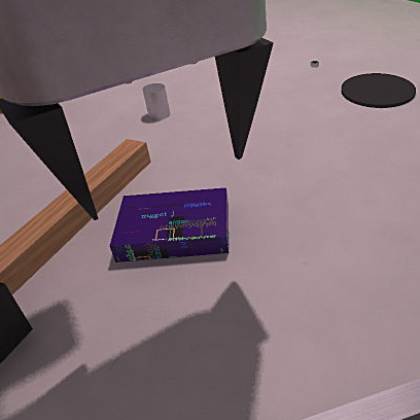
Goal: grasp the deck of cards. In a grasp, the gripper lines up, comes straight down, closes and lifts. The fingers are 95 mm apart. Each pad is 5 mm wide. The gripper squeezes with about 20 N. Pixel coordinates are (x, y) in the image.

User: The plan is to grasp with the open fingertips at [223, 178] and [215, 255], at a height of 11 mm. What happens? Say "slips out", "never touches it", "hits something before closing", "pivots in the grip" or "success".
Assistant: success
